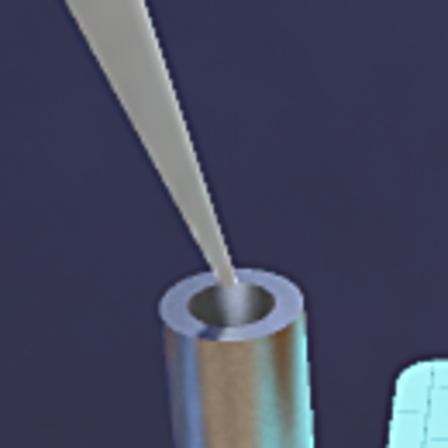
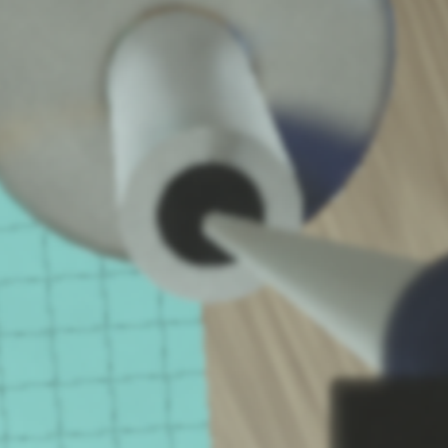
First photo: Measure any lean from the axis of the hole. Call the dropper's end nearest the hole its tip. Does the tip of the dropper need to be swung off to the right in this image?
No.
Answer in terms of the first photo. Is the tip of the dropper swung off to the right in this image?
Yes.
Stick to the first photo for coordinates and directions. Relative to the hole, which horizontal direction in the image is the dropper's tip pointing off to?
Right
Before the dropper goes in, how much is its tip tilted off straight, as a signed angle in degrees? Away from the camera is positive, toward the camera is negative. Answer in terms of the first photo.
+5°
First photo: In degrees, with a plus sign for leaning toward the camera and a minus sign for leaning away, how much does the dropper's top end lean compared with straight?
+5°
